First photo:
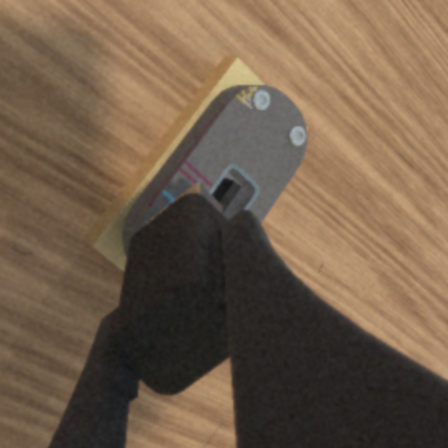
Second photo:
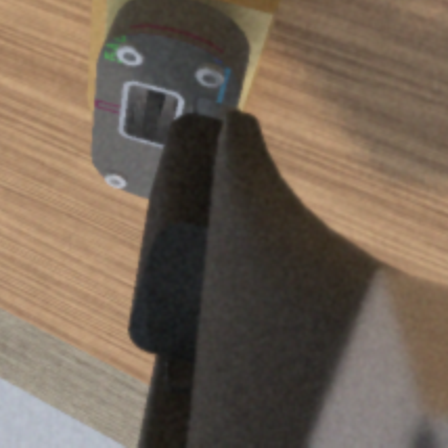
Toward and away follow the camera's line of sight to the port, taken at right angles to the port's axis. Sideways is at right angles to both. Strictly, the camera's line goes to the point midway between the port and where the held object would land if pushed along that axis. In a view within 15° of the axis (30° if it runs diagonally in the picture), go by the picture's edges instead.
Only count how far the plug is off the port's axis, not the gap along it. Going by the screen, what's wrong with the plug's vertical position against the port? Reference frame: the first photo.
It's low
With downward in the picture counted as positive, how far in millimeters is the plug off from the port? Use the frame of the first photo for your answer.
+5.4 mm
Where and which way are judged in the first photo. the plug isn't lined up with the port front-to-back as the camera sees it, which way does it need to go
back, away from the camera
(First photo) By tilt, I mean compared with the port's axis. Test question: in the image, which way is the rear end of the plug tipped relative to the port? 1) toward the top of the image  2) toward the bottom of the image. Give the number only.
2
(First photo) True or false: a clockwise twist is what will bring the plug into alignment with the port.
False
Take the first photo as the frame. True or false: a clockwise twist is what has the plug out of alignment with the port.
True
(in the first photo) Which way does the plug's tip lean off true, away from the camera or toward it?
Away
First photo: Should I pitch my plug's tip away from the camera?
No.
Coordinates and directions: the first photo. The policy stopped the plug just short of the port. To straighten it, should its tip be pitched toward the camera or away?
Its tip should be pitched toward the camera.
